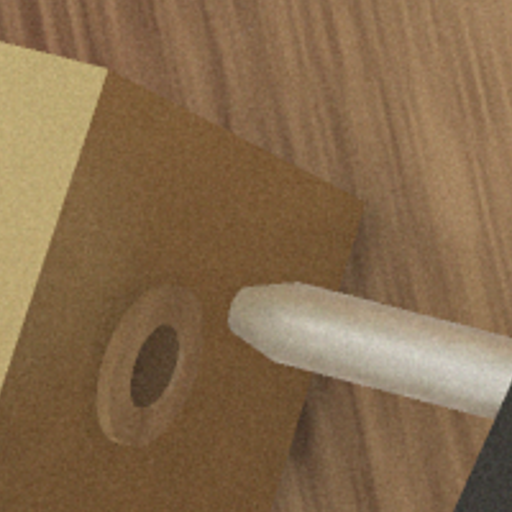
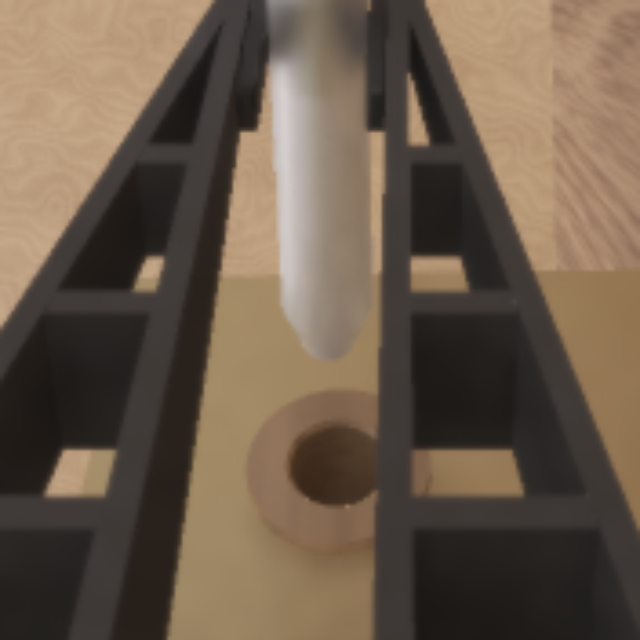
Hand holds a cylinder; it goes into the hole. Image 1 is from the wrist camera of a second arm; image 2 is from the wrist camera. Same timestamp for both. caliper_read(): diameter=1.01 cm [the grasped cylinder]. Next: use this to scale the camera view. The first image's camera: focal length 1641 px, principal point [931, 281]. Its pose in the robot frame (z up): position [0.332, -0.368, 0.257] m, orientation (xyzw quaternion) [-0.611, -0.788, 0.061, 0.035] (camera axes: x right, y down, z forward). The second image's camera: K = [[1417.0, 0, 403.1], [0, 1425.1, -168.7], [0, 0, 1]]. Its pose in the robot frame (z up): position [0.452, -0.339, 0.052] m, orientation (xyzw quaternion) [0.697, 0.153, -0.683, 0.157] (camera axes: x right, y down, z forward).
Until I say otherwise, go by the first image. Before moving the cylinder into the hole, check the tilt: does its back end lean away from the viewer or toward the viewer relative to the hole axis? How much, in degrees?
0.1° toward
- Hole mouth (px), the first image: [158, 367]
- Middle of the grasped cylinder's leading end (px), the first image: [241, 309]
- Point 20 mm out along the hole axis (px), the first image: [311, 407]
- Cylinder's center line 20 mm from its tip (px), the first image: [394, 350]
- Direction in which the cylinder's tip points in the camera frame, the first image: [-0.97, -0.25, 0.06]
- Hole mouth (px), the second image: [338, 461]
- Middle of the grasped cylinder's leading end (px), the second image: [329, 341]
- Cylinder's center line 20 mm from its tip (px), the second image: [324, 201]
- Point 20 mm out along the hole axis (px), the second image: [334, 324]
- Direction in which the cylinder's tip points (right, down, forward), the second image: [0.00, 0.90, 0.43]
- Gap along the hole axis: 8.3 mm
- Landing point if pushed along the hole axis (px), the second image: [330, 394]
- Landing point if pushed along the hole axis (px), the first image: [177, 293]
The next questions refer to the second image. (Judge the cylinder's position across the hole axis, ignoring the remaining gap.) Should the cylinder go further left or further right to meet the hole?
right
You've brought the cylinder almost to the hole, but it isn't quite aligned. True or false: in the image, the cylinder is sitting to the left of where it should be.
True
